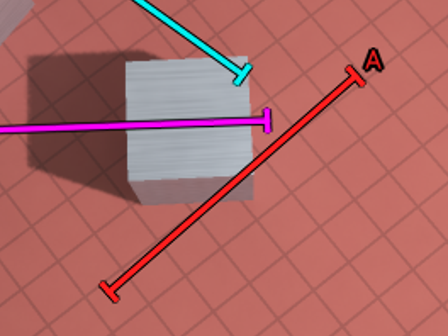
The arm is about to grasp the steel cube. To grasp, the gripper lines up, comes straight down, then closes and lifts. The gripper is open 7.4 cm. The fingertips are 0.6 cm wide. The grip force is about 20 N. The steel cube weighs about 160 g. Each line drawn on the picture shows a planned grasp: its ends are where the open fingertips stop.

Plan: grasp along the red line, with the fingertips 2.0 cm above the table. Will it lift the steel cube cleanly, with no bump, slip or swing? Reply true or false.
false
